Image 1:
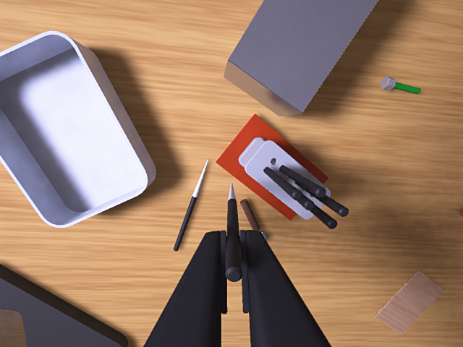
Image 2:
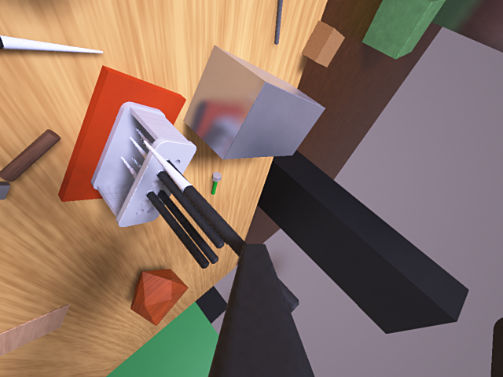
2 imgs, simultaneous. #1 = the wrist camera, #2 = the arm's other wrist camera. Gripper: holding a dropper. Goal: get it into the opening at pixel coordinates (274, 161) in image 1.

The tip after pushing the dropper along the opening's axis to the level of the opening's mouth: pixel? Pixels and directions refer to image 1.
(231, 182)
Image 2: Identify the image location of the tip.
(144, 141)
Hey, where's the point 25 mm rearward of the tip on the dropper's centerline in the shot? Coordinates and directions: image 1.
(232, 193)
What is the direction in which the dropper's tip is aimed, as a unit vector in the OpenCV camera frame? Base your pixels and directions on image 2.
[-0.67, -0.61, 0.43]
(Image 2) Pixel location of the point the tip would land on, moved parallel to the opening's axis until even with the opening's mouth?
(140, 136)
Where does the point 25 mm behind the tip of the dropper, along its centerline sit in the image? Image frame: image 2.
(167, 167)
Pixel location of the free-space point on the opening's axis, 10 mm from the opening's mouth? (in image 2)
(184, 171)
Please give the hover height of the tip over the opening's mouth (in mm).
4.6
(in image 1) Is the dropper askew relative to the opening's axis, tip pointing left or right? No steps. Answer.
right
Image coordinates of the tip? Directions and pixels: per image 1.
(231, 183)
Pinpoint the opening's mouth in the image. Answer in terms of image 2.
(176, 163)
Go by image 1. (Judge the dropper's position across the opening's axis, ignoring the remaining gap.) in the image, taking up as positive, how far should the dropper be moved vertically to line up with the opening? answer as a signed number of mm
+17.2 mm
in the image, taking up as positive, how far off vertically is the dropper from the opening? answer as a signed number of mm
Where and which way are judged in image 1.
-17.2 mm
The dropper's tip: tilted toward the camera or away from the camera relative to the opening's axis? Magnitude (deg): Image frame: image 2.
5 degrees away
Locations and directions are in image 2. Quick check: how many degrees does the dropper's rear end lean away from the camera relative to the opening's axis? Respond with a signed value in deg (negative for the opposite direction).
-5
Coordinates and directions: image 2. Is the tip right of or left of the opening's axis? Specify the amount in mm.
6.0 mm left
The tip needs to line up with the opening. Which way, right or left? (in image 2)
right
